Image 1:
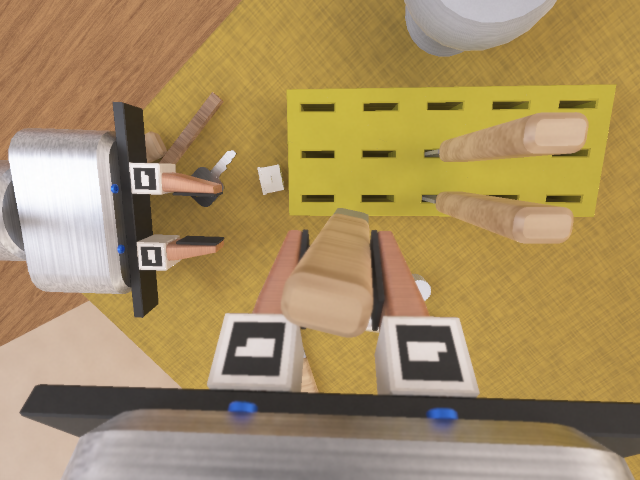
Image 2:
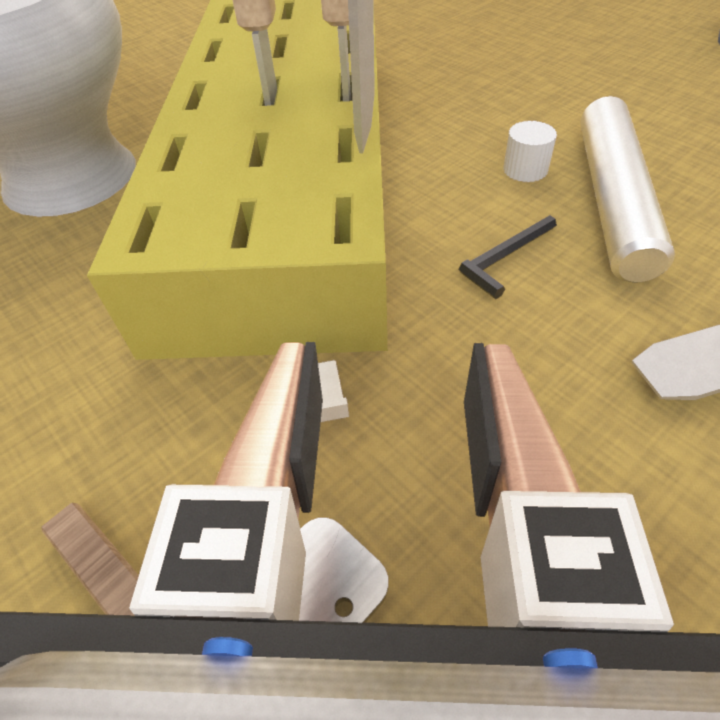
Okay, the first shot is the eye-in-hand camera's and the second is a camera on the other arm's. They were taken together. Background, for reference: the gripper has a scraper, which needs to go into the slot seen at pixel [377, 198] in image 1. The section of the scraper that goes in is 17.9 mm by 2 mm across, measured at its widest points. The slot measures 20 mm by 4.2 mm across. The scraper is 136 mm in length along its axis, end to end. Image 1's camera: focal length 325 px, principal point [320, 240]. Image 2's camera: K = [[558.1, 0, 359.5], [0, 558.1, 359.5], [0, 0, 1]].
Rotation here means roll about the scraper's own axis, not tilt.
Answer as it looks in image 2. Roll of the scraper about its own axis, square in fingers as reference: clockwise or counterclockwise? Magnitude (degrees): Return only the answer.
Clockwise, 11°
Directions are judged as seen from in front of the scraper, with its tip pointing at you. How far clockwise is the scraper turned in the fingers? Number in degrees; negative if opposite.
-11
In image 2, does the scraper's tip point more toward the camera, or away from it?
Away
